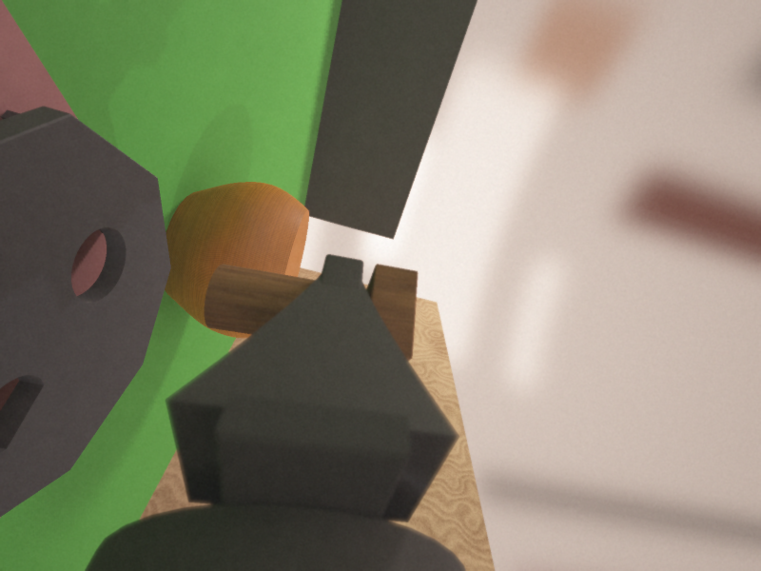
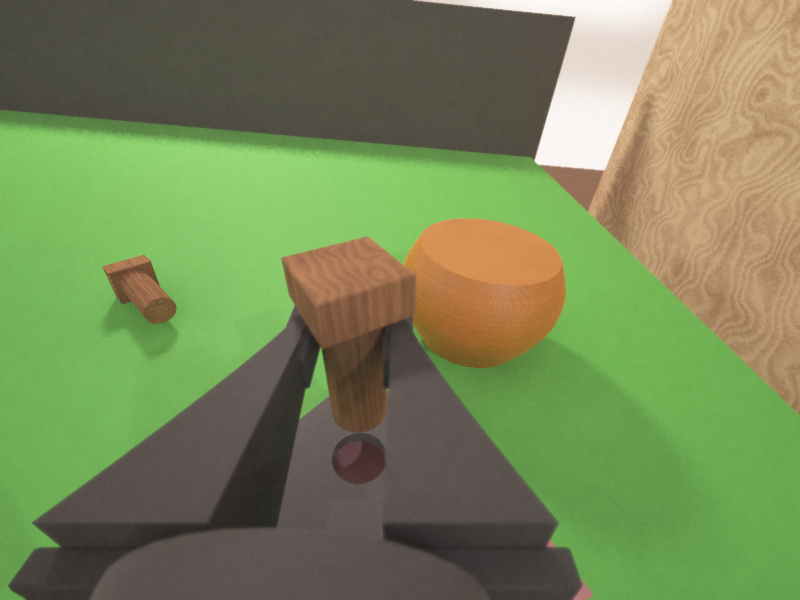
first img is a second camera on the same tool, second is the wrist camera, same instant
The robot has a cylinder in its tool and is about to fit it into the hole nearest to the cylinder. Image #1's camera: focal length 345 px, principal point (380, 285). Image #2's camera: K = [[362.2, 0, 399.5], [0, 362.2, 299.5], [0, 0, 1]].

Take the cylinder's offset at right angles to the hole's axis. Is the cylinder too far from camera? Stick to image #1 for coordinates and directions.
No
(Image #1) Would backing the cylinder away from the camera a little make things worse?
No
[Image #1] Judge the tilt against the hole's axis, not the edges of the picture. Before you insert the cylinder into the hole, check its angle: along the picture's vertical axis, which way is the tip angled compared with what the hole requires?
Down
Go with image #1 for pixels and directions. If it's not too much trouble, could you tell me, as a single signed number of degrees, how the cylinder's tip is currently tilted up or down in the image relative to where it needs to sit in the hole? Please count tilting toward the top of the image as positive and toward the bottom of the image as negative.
-4°
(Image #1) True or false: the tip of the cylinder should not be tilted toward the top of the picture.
False
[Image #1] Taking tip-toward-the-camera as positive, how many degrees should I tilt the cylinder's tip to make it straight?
2 degrees
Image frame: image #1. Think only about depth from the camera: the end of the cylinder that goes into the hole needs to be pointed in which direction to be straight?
Toward the camera
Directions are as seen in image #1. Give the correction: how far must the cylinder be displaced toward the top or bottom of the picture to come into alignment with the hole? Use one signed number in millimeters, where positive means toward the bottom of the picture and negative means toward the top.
-1.3 mm
